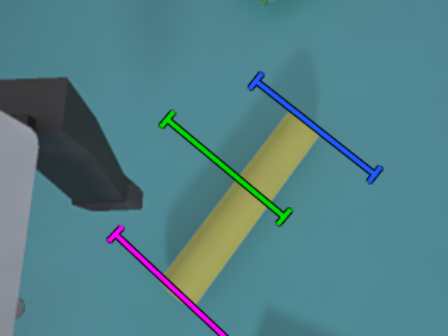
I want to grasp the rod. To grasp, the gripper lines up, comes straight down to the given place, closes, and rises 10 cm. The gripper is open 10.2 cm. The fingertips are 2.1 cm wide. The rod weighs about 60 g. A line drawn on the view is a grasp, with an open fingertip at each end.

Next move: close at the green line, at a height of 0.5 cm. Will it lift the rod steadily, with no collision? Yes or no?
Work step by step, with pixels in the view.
Open fingertips: (167, 119) and (284, 216)
Way in: clear.
The fingers overlap it by 2.0 cm from their tips.
Width at the pads: 2.6 cm
Once gripped, the pads press on it head-on.
Weight: about 60 g
Center of mass: (243, 204), 1.1 cm horizontally from the middle of where it's gripped
The pads can hold that.
Answer: Yes
